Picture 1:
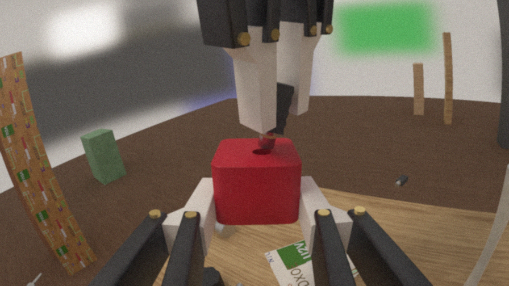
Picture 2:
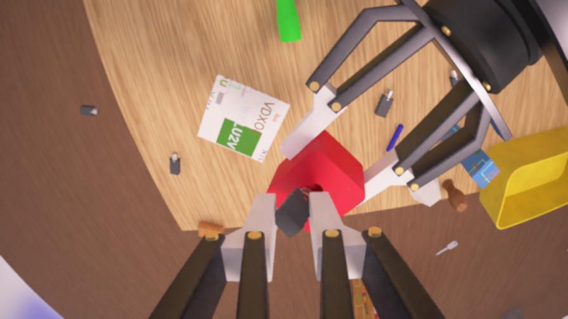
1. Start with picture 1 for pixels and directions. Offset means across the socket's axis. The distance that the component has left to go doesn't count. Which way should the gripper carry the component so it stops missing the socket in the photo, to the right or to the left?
It should carry it to the left.
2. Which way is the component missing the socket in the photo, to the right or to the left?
It's missing it to the right.
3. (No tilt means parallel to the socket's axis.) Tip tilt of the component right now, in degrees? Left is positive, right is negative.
+13°
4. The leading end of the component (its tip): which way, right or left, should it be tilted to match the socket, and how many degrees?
Right, 13°
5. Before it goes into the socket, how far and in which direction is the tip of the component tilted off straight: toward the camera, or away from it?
2° away from the camera
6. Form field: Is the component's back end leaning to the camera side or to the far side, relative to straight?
The back end leans 2° to the camera side.
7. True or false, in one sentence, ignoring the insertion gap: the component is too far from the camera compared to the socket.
True, it is too far from the camera.
